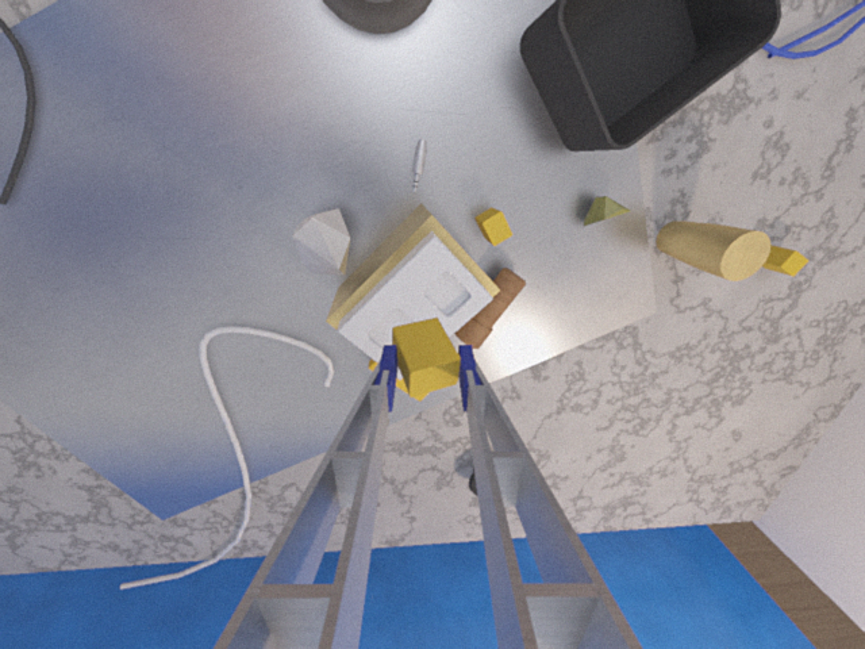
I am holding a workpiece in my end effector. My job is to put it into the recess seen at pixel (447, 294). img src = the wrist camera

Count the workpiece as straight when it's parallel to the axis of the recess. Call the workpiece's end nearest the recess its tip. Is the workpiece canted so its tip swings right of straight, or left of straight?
Left

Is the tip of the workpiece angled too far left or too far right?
Too far left

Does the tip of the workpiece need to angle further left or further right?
Further right

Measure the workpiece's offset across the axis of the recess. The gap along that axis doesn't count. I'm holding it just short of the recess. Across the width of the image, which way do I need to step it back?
To the right.

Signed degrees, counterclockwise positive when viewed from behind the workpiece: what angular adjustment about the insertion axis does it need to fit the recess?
-48

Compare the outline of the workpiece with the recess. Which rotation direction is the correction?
Clockwise

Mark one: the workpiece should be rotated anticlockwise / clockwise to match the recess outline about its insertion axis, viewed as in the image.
clockwise

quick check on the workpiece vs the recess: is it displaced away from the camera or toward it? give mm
toward the camera, 13.5 mm

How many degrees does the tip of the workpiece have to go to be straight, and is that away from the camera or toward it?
23°, away from the camera

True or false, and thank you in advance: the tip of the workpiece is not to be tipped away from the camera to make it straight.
False
